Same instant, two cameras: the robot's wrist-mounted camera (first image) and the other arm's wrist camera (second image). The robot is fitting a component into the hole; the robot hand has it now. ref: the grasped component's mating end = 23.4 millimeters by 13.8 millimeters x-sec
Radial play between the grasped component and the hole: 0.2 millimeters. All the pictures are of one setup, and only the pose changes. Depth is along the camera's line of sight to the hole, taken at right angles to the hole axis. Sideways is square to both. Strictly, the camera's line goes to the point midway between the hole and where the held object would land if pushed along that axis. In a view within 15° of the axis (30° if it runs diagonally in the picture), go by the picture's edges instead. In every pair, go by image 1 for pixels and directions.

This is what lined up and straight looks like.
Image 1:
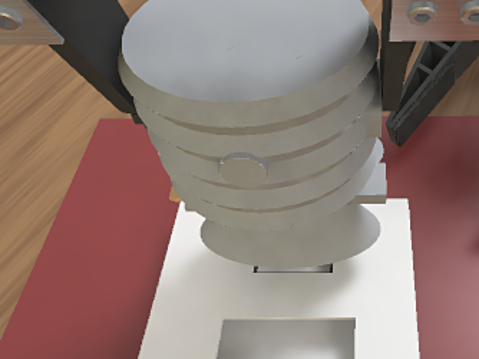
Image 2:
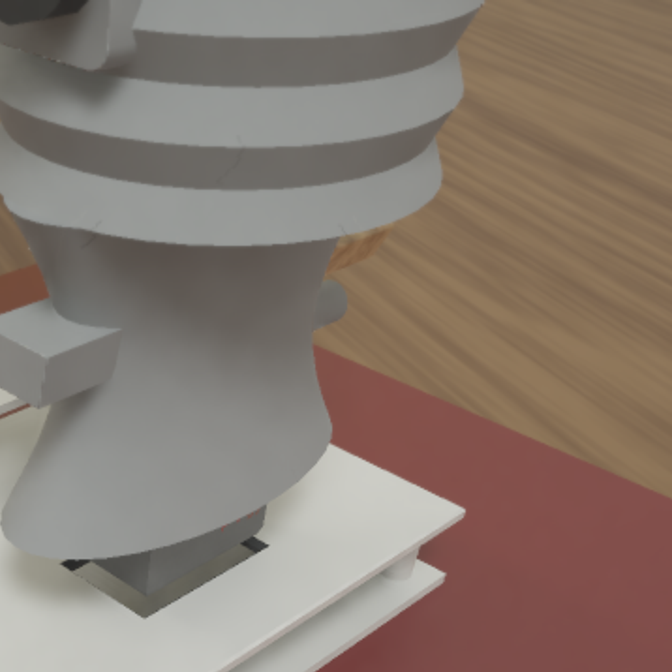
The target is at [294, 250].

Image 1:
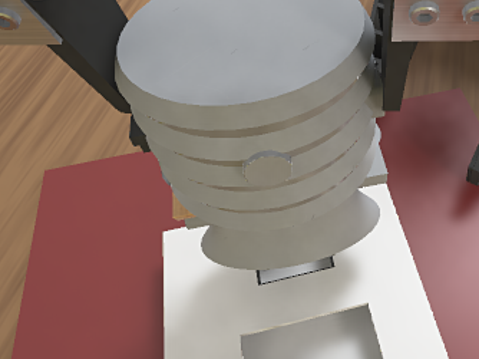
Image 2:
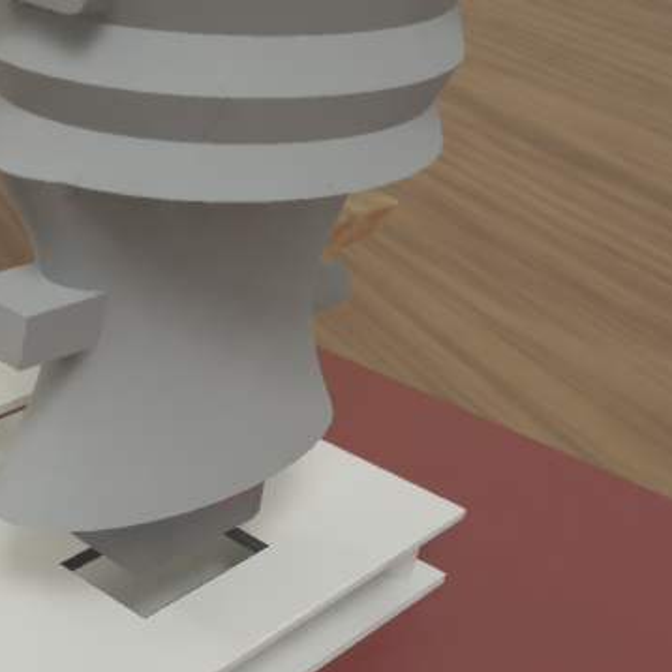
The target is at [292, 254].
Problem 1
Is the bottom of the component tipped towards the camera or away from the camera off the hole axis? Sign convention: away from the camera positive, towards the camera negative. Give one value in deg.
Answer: 0

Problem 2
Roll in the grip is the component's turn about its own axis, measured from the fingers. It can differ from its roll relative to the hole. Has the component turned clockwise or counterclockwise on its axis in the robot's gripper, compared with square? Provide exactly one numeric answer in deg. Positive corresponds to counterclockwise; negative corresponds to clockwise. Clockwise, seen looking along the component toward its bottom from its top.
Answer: 12
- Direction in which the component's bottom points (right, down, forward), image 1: [0.04, 0.65, 0.76]

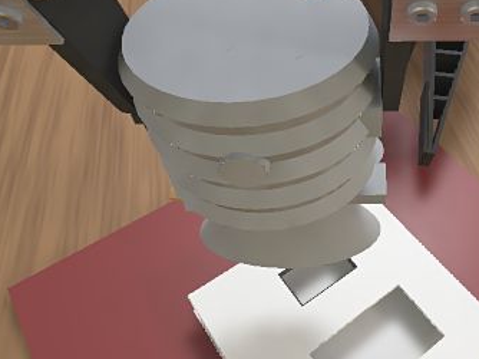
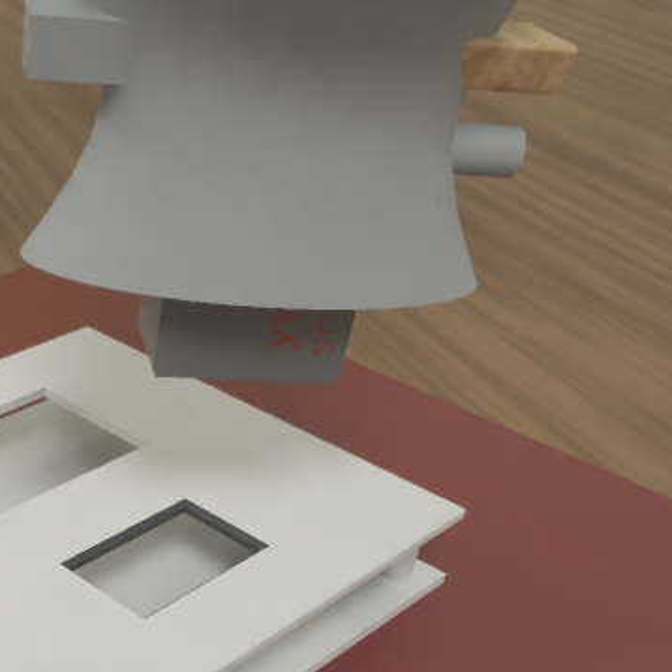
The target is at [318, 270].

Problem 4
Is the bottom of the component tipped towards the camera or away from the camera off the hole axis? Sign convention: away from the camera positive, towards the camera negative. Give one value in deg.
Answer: 2

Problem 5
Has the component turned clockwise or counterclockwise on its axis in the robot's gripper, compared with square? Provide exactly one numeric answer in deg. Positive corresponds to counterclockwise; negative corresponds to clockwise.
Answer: 0

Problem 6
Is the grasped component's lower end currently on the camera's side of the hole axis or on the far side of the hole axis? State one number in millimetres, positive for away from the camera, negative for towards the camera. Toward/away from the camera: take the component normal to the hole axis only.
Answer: -5.1
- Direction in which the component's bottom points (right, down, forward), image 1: [0.02, 0.66, 0.75]

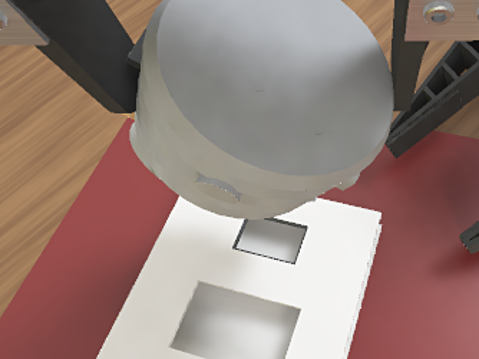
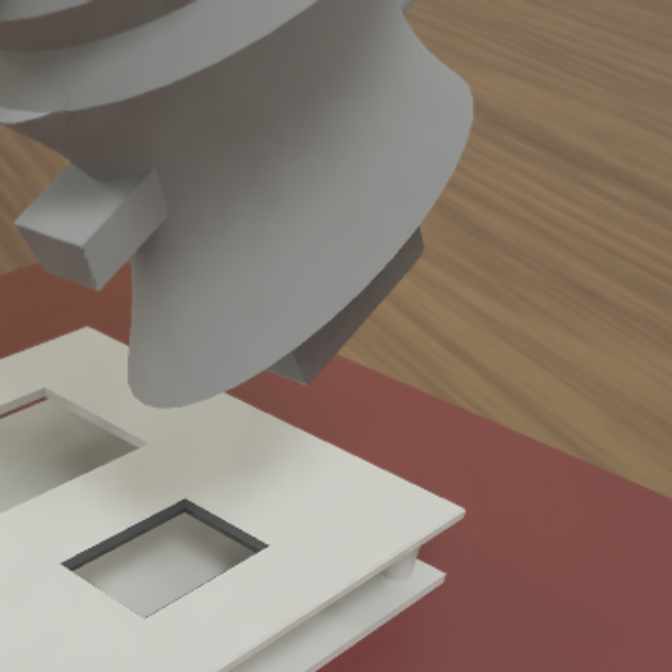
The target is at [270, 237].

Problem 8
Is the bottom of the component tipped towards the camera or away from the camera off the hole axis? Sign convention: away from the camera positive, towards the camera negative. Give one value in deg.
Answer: 27

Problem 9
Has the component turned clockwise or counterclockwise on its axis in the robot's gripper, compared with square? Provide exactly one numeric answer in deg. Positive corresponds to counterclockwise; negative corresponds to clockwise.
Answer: -20

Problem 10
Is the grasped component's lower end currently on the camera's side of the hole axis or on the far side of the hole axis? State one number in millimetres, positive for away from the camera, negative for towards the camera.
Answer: 16.9
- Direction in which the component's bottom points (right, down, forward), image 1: [-0.40, 0.30, 0.86]
